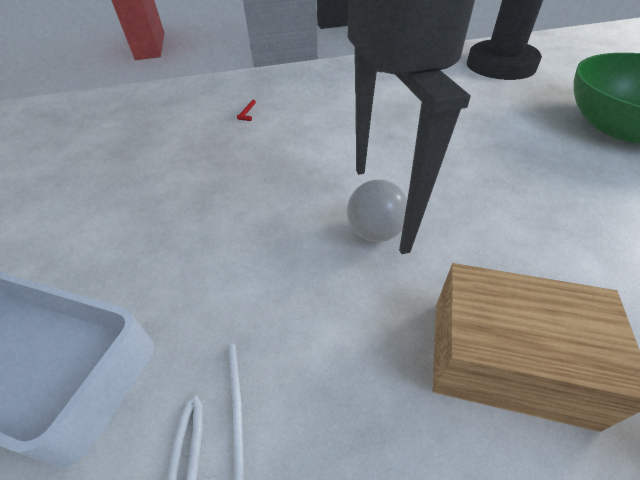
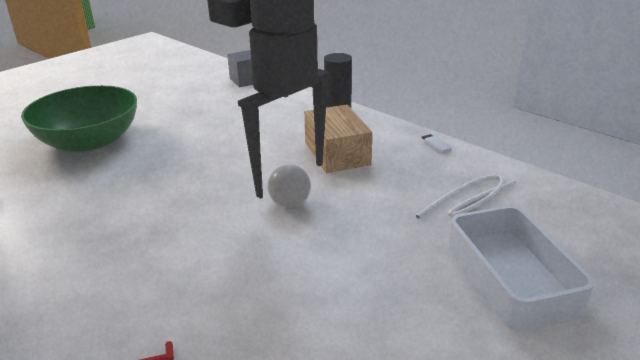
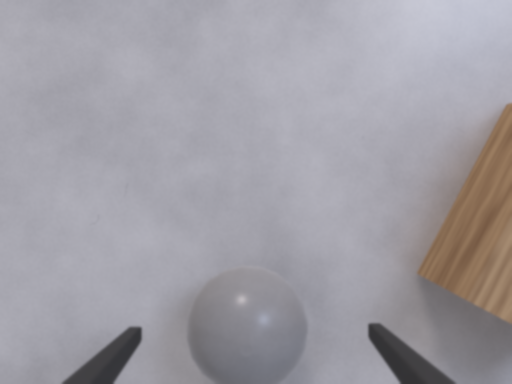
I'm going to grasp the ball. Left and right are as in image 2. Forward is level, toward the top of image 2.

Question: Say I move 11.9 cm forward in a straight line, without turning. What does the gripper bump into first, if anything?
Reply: The block
